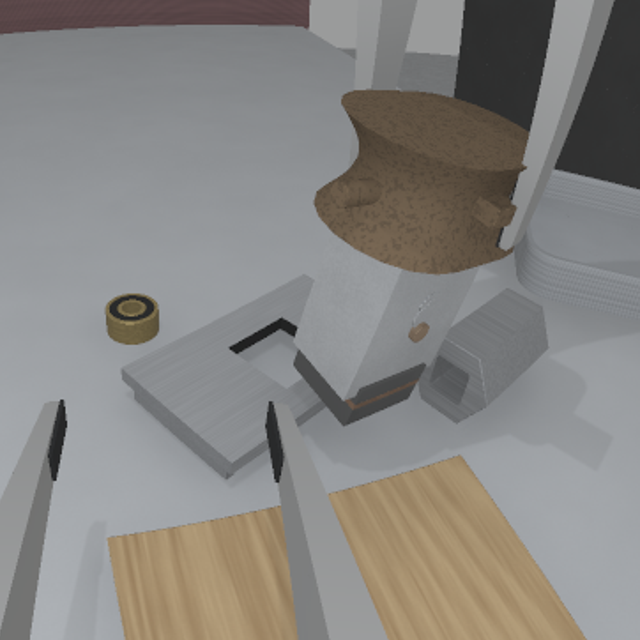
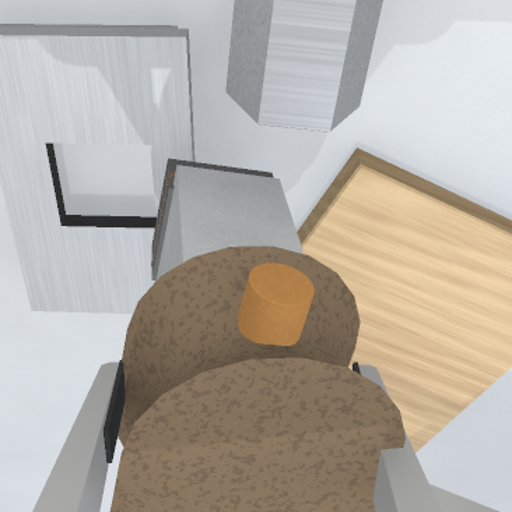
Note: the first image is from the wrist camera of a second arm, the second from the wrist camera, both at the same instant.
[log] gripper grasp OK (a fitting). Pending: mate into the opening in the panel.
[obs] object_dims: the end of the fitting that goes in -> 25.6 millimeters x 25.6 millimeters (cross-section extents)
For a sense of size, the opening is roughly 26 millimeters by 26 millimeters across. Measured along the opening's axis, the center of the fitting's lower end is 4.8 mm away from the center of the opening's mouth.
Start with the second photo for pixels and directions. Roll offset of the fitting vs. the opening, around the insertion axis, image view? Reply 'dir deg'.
cw 13
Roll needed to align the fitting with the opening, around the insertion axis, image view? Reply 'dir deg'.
ccw 13
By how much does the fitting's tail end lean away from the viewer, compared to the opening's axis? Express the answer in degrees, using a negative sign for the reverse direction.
-6
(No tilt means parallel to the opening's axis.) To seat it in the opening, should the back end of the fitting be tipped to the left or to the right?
left
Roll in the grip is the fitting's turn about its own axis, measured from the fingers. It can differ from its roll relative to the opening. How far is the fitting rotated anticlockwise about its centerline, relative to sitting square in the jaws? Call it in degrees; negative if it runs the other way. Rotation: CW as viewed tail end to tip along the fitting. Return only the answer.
-12
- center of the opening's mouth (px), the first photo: (284, 350)
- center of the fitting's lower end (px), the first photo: (349, 384)
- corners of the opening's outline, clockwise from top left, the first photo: (227, 347), (281, 317), (339, 352), (286, 388)
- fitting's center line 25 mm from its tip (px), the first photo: (379, 320)
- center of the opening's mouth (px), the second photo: (103, 187)
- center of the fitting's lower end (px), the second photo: (210, 207)
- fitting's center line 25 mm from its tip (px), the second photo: (218, 267)
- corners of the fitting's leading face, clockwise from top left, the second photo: (170, 158), (268, 171), (246, 251), (154, 241)
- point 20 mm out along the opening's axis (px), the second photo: (85, 235)
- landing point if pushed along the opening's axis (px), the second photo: (211, 196)
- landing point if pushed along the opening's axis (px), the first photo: (347, 396)
